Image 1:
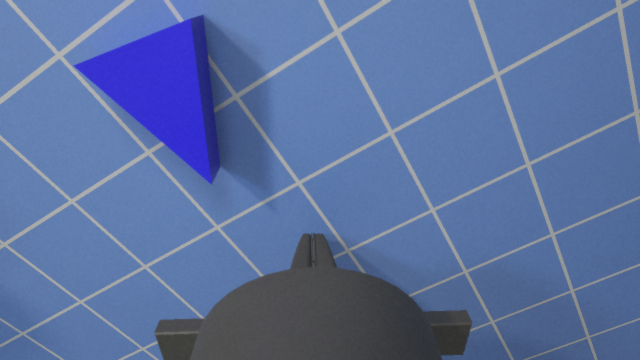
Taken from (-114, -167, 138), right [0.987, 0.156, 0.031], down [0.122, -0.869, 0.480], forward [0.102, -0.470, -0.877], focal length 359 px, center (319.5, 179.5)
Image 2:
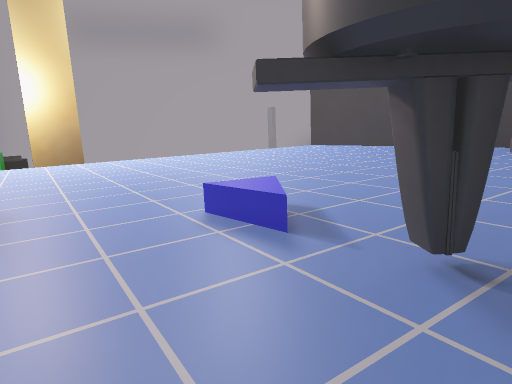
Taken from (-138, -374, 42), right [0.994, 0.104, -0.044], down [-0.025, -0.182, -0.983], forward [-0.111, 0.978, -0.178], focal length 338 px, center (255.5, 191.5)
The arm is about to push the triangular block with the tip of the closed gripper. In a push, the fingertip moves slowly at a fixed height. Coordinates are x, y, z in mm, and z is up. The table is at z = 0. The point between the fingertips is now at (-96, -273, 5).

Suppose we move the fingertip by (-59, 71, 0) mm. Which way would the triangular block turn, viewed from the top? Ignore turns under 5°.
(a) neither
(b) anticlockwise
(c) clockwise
a

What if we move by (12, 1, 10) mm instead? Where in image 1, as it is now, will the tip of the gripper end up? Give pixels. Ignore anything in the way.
(341, 259)

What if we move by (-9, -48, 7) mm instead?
(281, 325)
